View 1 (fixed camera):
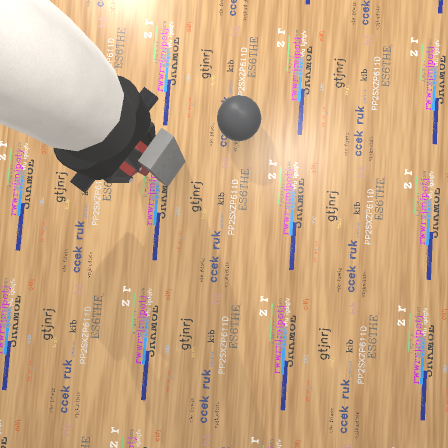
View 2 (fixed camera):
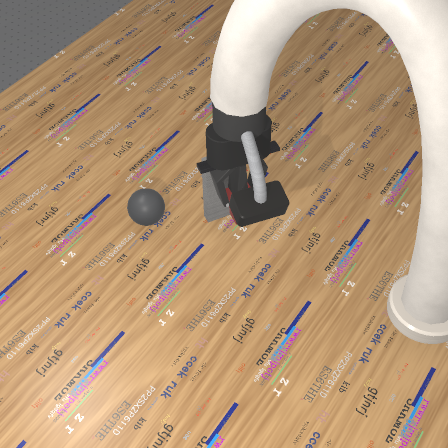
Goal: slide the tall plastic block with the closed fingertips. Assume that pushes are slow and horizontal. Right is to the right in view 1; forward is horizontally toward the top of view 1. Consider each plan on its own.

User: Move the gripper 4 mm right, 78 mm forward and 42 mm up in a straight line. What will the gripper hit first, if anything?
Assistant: Nothing

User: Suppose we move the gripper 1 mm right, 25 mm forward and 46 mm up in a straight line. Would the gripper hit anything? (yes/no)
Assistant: no

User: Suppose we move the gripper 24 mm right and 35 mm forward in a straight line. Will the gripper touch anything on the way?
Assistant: No.
